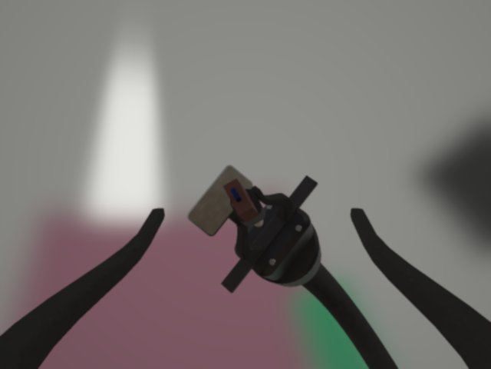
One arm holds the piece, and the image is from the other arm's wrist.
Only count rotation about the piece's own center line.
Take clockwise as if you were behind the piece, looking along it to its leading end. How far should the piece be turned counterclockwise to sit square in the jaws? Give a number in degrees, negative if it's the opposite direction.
-22

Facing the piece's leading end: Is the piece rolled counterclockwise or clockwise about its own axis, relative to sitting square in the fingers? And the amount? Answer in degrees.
clockwise, 22°
